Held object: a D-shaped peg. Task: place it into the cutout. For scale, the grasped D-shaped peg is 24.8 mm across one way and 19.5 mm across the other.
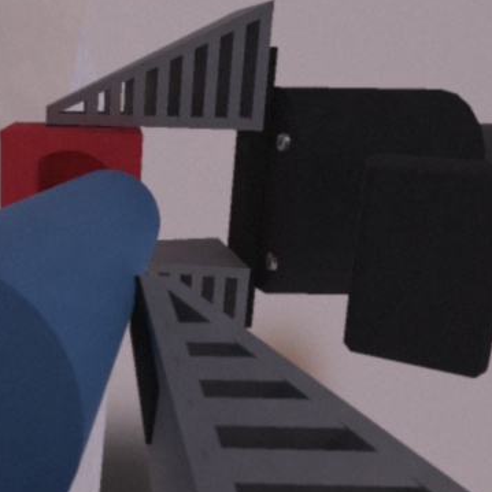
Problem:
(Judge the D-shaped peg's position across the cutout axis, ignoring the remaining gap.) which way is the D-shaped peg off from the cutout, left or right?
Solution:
right

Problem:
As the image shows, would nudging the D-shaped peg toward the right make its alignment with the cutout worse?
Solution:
Yes

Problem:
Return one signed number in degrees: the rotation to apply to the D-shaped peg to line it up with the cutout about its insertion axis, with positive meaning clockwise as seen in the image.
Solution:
16

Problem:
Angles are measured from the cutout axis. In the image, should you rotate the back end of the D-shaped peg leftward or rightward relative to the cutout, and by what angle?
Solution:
Rightward, 8°

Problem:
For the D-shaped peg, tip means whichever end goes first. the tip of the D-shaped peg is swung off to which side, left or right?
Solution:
right

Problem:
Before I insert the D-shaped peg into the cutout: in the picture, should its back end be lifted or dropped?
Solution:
Dropped

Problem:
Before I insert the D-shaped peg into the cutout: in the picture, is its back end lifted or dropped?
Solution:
Lifted
